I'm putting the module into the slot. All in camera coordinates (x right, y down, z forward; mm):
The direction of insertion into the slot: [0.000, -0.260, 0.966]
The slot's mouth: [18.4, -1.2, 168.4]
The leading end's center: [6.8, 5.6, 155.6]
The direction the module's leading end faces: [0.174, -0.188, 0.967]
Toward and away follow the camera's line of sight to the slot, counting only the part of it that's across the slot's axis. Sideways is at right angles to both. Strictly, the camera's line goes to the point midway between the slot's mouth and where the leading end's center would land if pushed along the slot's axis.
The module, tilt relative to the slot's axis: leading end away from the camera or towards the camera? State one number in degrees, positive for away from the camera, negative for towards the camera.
7

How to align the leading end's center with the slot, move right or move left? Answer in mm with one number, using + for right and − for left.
12.0

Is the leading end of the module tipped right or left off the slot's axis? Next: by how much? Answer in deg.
right, 9°
